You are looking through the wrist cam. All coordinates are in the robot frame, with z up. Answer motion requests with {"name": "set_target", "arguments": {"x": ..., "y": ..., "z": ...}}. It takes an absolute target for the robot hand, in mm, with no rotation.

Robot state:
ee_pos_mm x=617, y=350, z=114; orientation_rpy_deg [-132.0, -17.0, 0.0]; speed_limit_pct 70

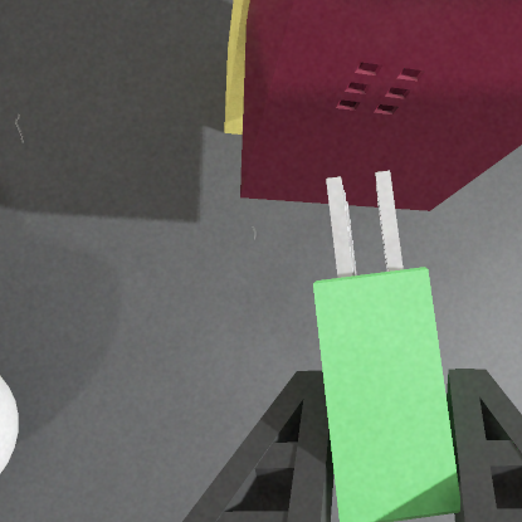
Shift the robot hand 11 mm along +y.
{"name": "set_target", "arguments": {"x": 617, "y": 361, "z": 114}}
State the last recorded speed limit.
70%
